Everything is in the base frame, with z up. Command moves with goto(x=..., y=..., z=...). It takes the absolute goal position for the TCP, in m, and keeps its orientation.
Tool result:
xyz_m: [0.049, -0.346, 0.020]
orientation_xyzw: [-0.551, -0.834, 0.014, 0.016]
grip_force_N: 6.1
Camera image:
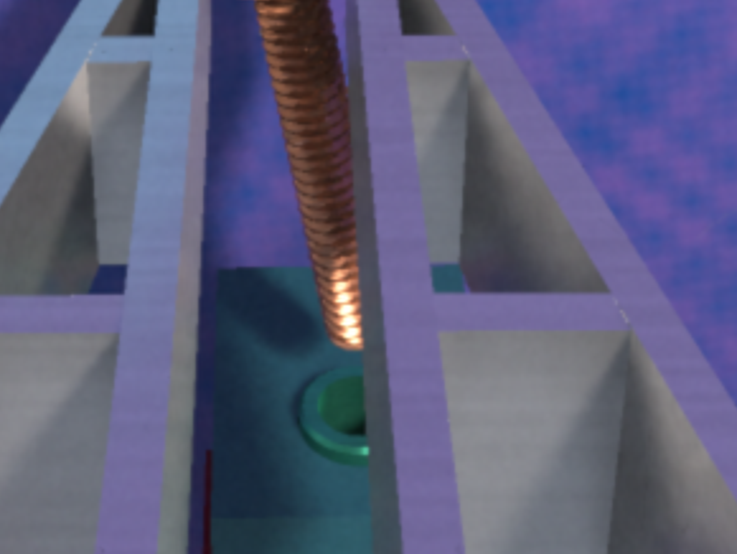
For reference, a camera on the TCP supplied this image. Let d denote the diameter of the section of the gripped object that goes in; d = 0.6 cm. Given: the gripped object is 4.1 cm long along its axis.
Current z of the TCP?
0.020 m
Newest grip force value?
6.1 N
